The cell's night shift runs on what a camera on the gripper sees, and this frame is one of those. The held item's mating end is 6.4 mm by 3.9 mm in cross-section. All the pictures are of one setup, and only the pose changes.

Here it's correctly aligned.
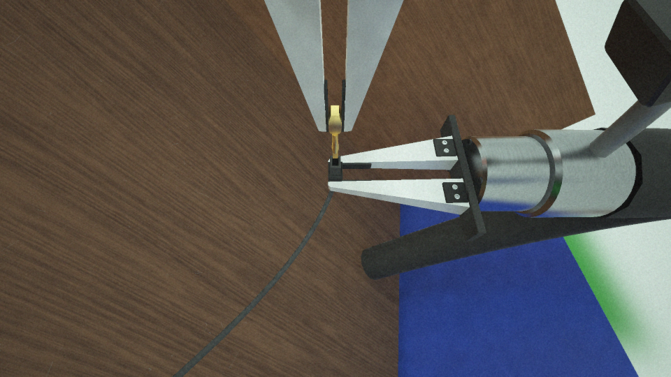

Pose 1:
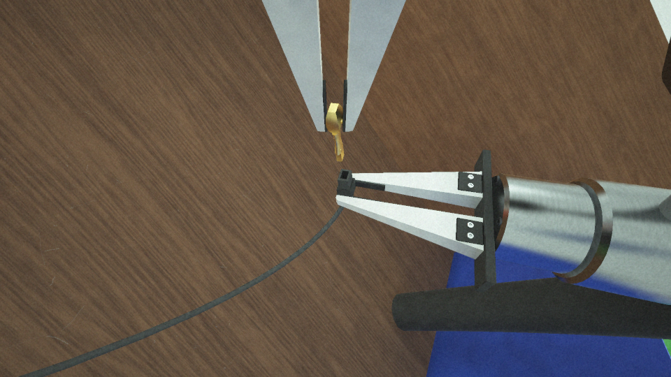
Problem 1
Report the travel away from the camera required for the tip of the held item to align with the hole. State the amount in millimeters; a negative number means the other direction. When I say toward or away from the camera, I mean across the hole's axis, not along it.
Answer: -3.9
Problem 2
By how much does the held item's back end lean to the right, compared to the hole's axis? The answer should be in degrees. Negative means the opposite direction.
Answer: 0
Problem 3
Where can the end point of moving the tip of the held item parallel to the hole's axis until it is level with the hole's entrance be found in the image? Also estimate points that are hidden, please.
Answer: [342, 170]
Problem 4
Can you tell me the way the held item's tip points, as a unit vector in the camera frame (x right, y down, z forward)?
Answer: [0.11, 0.54, 0.84]

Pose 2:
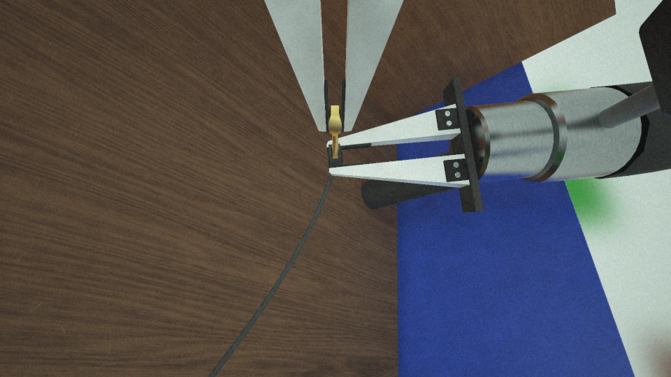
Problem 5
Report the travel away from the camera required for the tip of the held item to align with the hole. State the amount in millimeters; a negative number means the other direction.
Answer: 3.3
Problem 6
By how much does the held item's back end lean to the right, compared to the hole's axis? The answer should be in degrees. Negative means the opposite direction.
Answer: 2
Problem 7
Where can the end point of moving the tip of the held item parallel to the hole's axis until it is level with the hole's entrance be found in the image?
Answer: [335, 155]
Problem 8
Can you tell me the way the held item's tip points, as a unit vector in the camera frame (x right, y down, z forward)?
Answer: [0.00, 0.44, 0.90]
